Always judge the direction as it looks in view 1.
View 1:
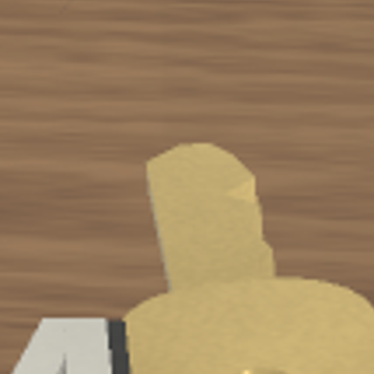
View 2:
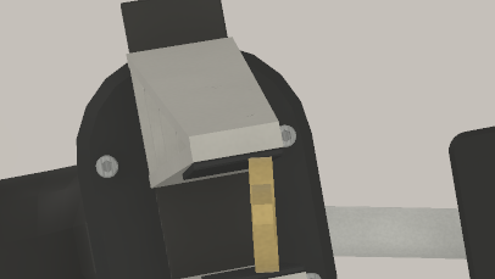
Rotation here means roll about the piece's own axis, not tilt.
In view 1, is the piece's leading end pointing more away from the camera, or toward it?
Away

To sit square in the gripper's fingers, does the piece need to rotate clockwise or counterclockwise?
Clockwise
